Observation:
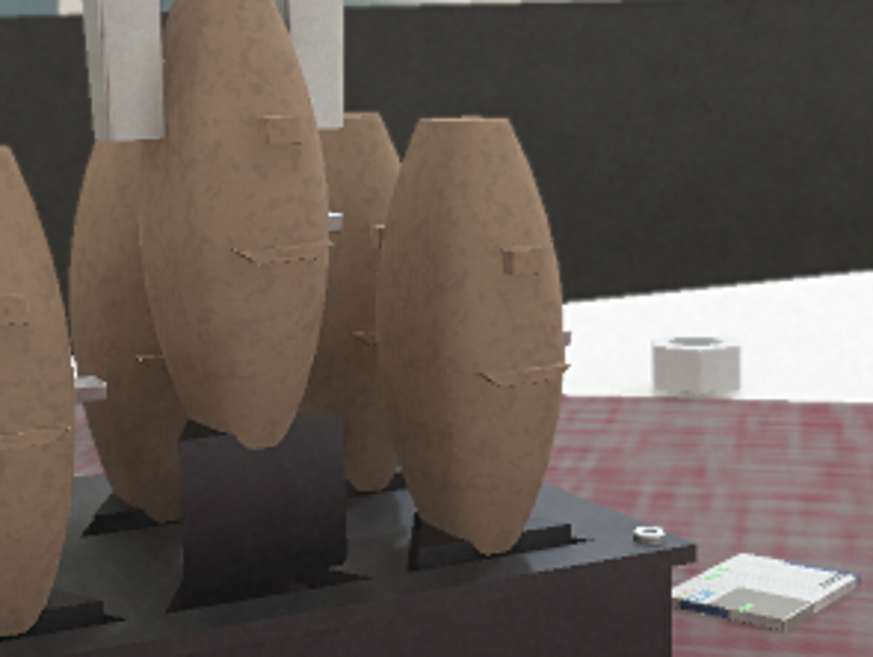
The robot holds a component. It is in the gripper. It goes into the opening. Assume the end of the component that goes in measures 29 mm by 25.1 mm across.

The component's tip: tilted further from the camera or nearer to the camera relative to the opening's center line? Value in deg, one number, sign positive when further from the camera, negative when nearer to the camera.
0
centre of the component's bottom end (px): (245, 566)
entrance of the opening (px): (247, 577)
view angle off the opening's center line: 72°
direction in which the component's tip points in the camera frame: [0.04, 0.99, 0.15]
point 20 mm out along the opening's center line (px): (242, 456)
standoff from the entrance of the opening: 0.8 mm
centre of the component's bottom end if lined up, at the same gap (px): (247, 572)
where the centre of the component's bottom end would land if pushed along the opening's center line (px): (245, 571)
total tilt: 0°
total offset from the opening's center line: 3.2 mm
